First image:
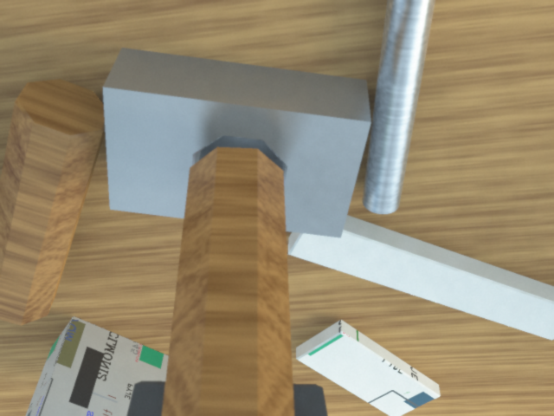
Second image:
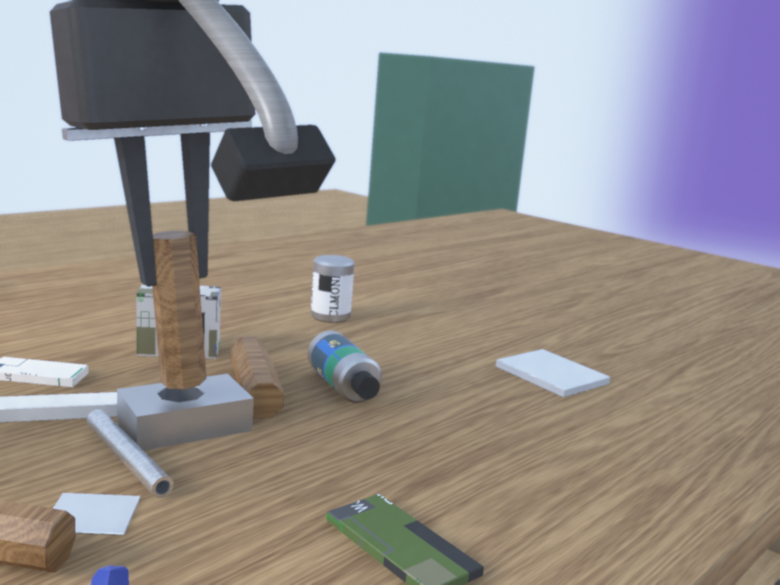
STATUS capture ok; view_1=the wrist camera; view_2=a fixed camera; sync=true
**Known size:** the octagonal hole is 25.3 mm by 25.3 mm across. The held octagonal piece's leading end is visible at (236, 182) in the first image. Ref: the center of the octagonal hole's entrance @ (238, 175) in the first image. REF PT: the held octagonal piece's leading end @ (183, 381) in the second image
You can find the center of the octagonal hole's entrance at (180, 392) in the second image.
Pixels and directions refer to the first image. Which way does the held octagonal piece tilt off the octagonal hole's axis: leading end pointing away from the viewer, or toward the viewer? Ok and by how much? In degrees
toward, 2.6 deg

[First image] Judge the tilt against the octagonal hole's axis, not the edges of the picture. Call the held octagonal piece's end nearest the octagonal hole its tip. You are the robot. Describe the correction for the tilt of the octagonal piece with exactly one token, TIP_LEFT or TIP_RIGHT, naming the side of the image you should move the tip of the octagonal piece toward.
TIP_RIGHT

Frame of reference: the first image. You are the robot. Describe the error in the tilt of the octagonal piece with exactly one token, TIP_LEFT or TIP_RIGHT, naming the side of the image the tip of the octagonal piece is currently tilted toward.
TIP_LEFT

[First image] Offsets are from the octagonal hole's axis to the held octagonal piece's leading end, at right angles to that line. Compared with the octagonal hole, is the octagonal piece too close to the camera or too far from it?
Too close
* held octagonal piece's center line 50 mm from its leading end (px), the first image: (231, 338)
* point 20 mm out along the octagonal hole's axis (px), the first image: (231, 223)
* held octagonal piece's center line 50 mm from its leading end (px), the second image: (177, 301)
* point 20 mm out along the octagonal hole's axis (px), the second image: (181, 361)
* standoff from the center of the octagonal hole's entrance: 9.0 mm
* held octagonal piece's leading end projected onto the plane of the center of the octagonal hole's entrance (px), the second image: (183, 395)
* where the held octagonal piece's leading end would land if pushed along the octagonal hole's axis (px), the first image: (239, 161)

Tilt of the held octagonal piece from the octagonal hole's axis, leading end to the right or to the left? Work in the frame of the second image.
right

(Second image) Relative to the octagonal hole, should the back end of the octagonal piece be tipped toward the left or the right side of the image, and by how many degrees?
Toward the right side, 5.0 degrees
